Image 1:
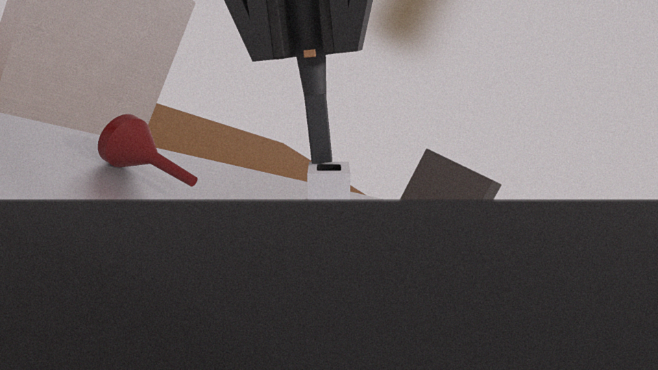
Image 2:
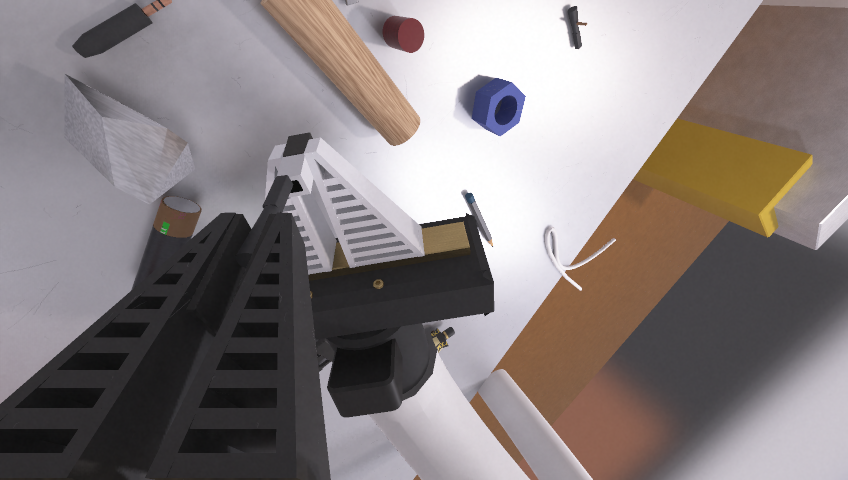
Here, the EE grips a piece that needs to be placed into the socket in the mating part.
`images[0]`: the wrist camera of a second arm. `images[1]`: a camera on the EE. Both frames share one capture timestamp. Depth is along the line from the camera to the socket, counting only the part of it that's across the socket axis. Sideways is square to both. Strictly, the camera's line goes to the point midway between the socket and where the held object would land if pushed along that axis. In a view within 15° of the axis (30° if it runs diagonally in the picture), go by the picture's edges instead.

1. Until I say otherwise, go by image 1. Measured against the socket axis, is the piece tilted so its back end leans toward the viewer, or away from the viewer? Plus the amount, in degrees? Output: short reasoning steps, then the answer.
If it were straight, the piece would be seen about 74° from end-on
It's seen about 76° from end-on
Its back end leans 76 - 74 = 2° away from the viewer, so its tip points toward the viewer
Final answer: Away, 2 deg
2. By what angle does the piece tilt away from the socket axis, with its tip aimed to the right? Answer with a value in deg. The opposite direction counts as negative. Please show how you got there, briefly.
Tip at (322, 160)
30 mm back along its center line: (307, 17)
If it were straight, that would be at (321, 16)
The difference has a component of 14.3 px to the left
At about 4.97 px/mm, that's 14.3 / 4.97 = 2.9 mm
Its back end leans asin(2.9 / 30) = 6° that way, so its tip points to the right
Final answer: 6
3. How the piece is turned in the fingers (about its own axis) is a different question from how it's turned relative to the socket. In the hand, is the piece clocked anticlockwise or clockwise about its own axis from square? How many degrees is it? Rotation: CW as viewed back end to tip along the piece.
Anticlockwise, 9 deg
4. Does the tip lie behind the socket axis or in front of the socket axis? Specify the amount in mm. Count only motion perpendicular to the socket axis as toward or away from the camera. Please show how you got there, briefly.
Image 1: tip at (322, 160), socket at (329, 167)
Image 2: tip at (284, 180), socket at (293, 186)
Let g be the gap along the axis, d the offset away from image 1's camera, and s the offset to the right in image 1
s ≈ -1.5 mm
In image 1 it looks 1.5 mm out along the axis: 0.96 g + 0.29 d = 1.5
In image 2 it looks -1.2 mm out along the axis: 0.67 g - 0.62 d - 0.41 s = -1.2
Solving: g = 0.5 mm, d = 3.5 mm
Final answer: Behind, 3.5 mm
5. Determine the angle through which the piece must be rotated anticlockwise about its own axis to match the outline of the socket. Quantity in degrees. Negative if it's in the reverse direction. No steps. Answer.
-1
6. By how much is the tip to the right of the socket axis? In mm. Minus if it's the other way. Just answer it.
-1.5
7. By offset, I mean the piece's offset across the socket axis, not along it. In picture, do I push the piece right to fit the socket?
Yes
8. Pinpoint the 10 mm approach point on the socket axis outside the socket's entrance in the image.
(329, 121)
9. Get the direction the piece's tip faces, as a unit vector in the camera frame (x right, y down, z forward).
[0.10, 0.95, 0.31]
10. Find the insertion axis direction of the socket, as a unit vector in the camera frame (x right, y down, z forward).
[0.00, 0.95, 0.32]
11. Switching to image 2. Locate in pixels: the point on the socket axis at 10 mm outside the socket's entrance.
(289, 206)
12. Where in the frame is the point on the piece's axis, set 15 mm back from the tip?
(271, 210)
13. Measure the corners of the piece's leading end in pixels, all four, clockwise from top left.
(275, 176), (287, 174), (293, 184), (281, 186)
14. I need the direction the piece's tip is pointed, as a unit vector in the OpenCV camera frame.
[0.00, -0.76, 0.65]
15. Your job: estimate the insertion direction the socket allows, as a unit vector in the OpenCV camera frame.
[-0.10, -0.76, 0.65]
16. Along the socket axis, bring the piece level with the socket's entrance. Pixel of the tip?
(284, 179)
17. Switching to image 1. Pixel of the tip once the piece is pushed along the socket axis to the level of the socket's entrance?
(322, 162)
